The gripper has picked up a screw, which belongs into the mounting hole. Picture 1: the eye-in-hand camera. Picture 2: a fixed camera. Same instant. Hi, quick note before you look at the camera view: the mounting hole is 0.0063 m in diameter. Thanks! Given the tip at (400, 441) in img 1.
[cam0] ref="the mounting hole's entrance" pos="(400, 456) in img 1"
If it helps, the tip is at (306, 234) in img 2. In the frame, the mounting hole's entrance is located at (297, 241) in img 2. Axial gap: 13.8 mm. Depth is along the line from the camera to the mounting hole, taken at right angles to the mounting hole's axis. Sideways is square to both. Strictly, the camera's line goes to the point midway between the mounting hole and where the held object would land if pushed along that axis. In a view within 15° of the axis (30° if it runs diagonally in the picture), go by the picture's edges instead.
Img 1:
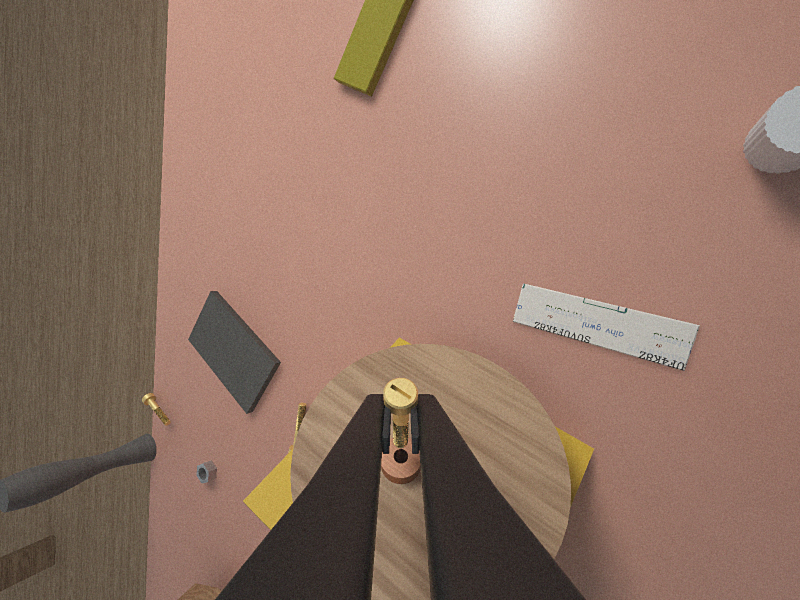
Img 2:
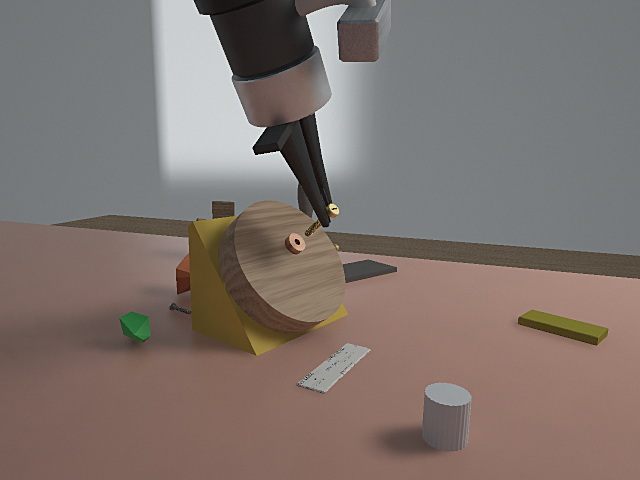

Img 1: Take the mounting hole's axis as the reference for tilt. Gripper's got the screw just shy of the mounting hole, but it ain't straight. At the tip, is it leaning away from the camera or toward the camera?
Away

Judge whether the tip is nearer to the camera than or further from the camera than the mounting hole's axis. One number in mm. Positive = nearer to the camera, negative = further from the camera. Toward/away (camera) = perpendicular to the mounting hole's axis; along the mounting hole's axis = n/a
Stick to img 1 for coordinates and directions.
0

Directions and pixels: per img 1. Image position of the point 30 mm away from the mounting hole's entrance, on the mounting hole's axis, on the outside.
(400, 421)

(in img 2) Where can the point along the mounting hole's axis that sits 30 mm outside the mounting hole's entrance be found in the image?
(318, 224)

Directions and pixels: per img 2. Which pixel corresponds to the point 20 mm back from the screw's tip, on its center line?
(320, 221)

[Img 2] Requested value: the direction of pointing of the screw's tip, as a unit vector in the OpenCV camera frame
[-0.59, 0.52, 0.61]

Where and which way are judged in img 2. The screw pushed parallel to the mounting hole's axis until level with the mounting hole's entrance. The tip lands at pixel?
(297, 241)

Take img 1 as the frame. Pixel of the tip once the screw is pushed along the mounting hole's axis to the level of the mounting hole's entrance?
(400, 456)
